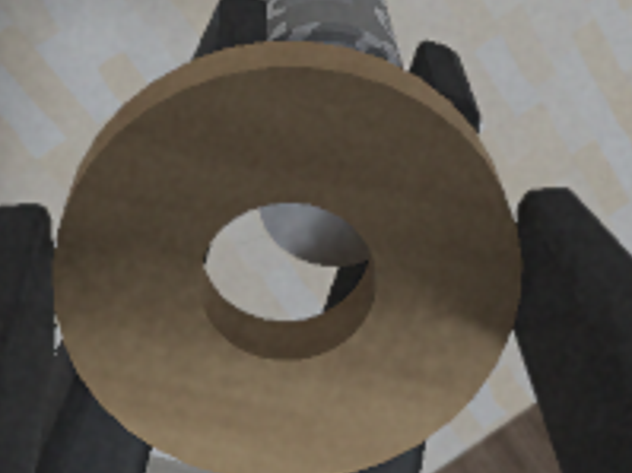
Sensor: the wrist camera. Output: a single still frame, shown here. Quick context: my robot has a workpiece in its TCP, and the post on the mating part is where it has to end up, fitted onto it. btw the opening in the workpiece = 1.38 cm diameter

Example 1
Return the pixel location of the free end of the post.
(336, 197)
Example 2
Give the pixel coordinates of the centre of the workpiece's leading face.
(286, 246)
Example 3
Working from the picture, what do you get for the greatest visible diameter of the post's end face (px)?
157
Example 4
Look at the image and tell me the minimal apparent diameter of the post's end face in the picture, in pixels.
139
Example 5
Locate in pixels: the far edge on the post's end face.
(341, 266)
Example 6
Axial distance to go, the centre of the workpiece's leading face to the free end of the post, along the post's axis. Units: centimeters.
0.35 cm
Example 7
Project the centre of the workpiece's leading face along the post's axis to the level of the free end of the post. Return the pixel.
(285, 220)
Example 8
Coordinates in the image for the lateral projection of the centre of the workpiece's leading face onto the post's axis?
(339, 222)
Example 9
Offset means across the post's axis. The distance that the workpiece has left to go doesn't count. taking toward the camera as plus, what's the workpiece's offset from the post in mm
-1.7 mm
